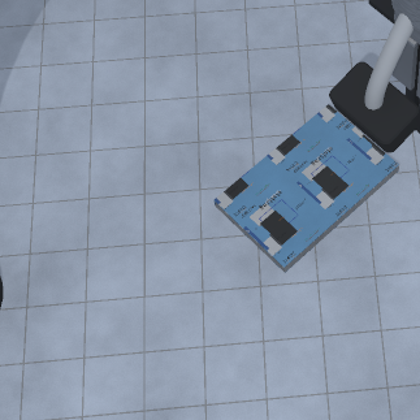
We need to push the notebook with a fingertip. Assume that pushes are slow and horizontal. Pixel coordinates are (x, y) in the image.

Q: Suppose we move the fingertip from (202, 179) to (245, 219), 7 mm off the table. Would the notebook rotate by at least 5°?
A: Yes.
